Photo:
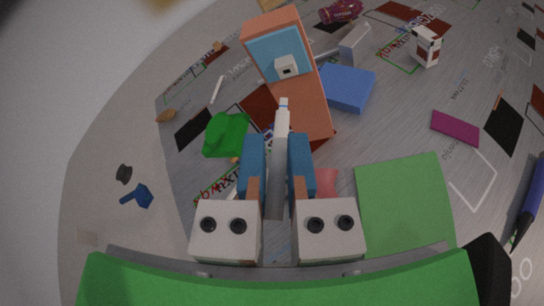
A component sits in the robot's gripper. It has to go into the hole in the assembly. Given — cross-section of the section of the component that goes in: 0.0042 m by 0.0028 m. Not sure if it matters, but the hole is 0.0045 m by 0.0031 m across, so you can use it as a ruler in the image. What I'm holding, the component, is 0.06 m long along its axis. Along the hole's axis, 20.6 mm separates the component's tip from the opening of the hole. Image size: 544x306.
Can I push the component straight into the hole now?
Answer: No. Swing the component's back end 6° to the right, pivoting on its tip. Roll it 21° anticlockwise, as seen from its back end. Shift the component 2.7 mm to the right and 1.5 mm nearer to the camera. Then slide it straight in.
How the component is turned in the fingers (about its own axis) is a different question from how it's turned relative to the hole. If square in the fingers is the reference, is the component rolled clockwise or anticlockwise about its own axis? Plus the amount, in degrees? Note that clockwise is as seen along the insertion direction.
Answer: Hard to tell from this view: somewhere between 27° clockwise and 15° anticlockwise. I'd look again from closer, or from another side.
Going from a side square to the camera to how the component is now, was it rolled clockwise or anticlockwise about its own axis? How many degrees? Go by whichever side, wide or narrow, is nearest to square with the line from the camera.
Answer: Can't tell exactly from this view: probably between 14° clockwise and 29° anticlockwise. A closer look or another angle would help.
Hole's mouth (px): (286, 71)
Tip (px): (283, 99)
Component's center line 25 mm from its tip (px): (280, 140)
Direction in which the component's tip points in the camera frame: [0.11, -0.89, 0.45]
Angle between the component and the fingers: 18°
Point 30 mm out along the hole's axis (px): (290, 110)
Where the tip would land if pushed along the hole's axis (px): (282, 73)
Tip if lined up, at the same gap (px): (289, 96)
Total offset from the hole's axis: 3.1 mm
